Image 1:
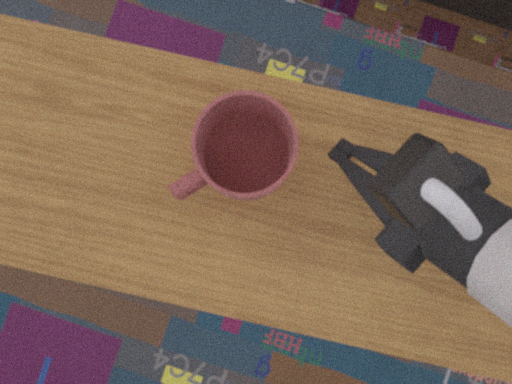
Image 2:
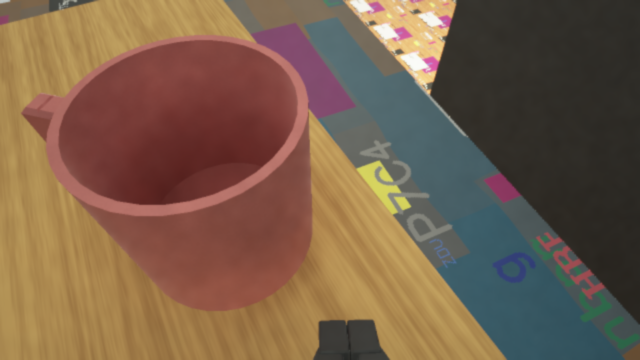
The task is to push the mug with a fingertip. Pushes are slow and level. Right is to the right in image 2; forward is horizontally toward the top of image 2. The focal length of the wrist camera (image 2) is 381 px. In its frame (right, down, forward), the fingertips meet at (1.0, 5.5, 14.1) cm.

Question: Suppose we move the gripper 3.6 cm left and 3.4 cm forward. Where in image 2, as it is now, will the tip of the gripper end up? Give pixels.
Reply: (257, 244)

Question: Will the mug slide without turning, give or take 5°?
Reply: Yes
